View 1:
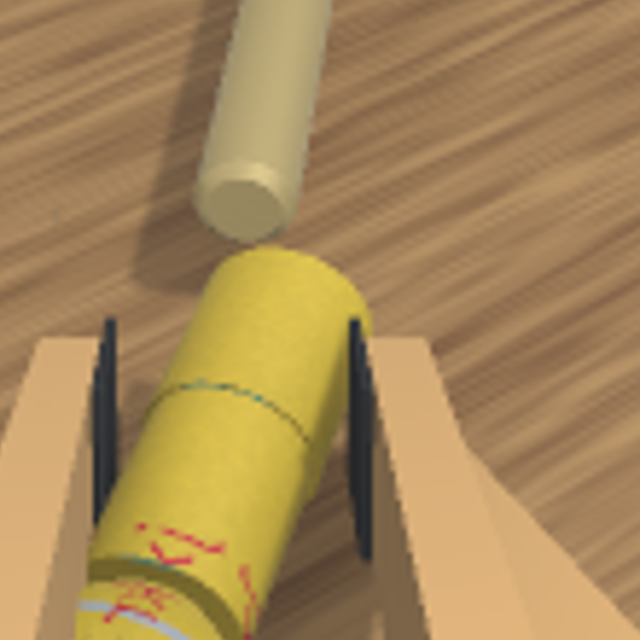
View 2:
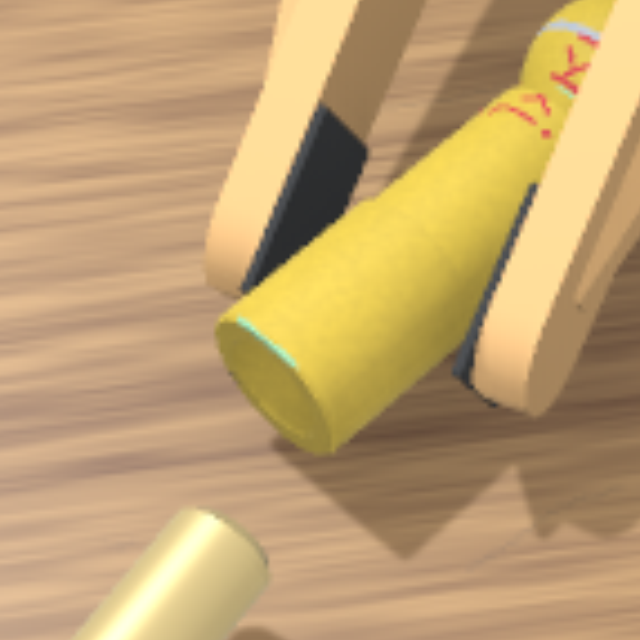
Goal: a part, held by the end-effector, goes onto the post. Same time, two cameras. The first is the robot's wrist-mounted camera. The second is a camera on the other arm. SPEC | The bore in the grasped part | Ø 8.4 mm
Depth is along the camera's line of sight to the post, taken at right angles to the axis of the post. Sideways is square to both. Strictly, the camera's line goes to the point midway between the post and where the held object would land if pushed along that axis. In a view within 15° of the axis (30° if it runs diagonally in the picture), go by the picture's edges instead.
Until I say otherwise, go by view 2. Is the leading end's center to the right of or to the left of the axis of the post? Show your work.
Leading end at (272, 388), post at (232, 537)
Gap along the axis ≈ 11.1 mm
Pushed straight on, it lands at (176, 504)
Its miss has a component of 64.7 px to the left
Scale that way ≈ 14.93 px/mm
Offset = 64.7 / 14.93 = 4.3 mm
Final answer: left

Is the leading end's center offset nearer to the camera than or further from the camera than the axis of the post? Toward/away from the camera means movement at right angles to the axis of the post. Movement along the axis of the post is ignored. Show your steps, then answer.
View 2: leading end at (272, 388), post at (232, 537)
View 1: leading end at (290, 312), post at (243, 210)
Let g be the gap along the axis, d the offset away from view 2's camera, and s the offset to the right in view 2
s ≈ -4.3 mm
In view 2 it looks 9.8 mm out along the axis: 0.94 g - 0.34 d = 9.8
In view 1 it looks 6.3 mm out along the axis: 0.63 g + 0.64 d + 0.44 s = 6.3
Solving: g = 11.1 mm, d = 1.9 mm
Final answer: further

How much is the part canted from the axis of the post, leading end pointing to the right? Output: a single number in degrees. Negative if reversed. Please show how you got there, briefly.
Leading end at (272, 388)
20 mm back along its center line: (476, 219)
If it were straight, that would be at (437, 191)
The difference has a component of 47.3 px to the right
At about 14.06 px/mm, that's 47.3 / 14.06 = 3.4 mm
Its back end leans asin(3.4 / 20) = 10° that way, so its leading end points to the left
Final answer: -10
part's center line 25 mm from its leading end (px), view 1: (172, 583)
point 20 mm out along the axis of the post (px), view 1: (204, 397)
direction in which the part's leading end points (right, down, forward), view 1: [0.31, -0.55, 0.77]
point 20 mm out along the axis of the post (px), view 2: (402, 329)
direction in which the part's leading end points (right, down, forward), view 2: [-0.70, 0.63, -0.33]
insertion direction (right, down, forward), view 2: [-0.56, 0.74, -0.37]
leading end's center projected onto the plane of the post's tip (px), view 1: (306, 214)
